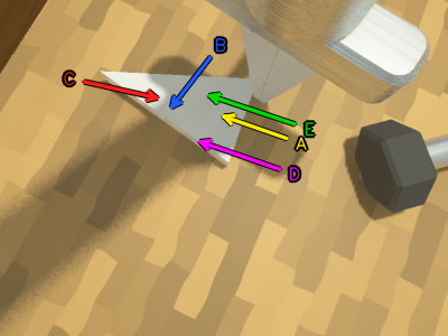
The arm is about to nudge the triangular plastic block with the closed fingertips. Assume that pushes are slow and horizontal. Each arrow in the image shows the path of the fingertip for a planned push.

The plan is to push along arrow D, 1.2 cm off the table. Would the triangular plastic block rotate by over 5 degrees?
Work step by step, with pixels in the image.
The push goes from [279, 169] to [200, 141].
In the image, it goes mostly left.
The center of mass is at [195, 106].
The push's line passes below the center of mass.
Pushing left, below the center of mass, turns it clockwise.
Answer: Yes
